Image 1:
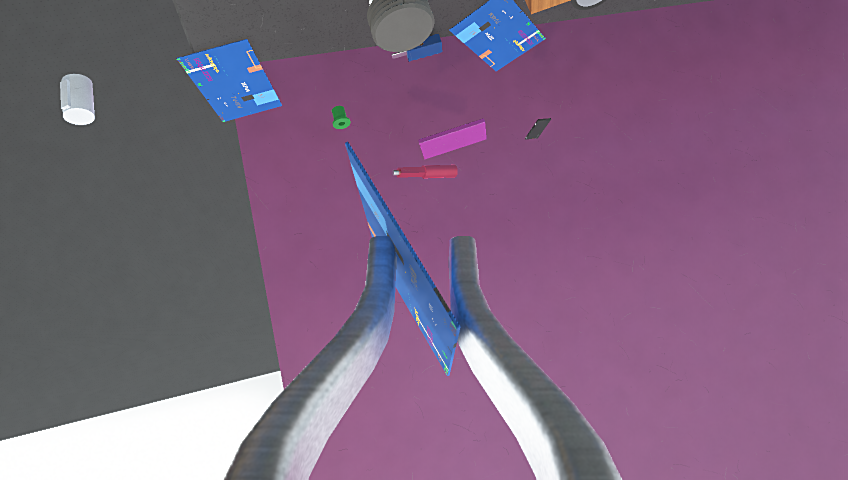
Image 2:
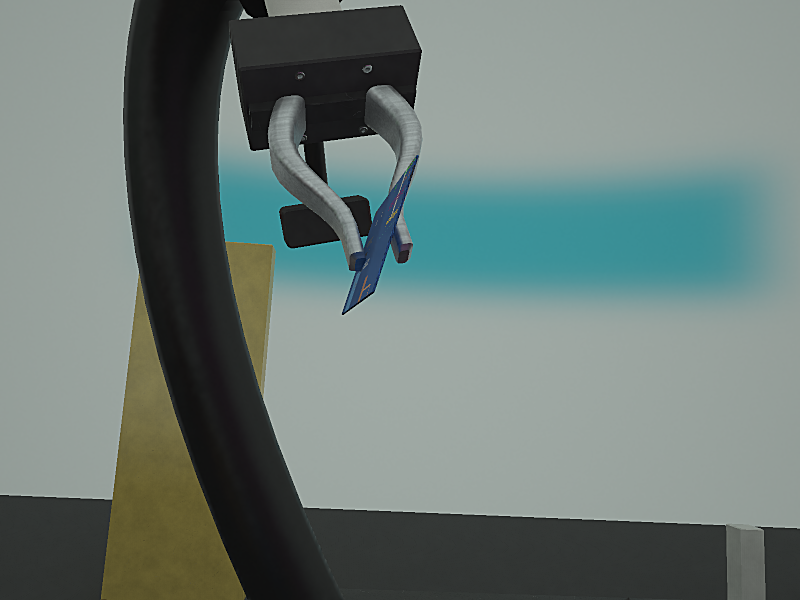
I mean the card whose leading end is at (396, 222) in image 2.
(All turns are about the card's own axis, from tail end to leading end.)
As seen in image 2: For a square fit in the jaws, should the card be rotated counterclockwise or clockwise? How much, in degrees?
counterclockwise, 29.9°
